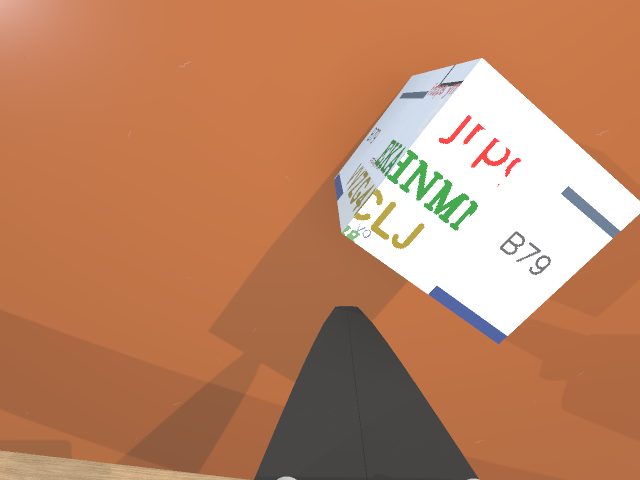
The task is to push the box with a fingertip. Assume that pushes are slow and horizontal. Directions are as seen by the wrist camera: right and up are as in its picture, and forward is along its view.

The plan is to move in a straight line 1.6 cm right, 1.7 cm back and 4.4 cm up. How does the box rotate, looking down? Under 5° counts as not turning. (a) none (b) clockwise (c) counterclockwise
b

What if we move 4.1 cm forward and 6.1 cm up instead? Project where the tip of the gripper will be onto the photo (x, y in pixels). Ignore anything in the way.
(341, 187)

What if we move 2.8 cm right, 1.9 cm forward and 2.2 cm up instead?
(399, 257)

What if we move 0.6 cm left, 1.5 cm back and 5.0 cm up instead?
(334, 194)

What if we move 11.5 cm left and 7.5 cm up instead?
(87, 142)

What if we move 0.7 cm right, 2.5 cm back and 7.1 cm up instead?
(368, 134)

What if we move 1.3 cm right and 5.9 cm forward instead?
(360, 292)
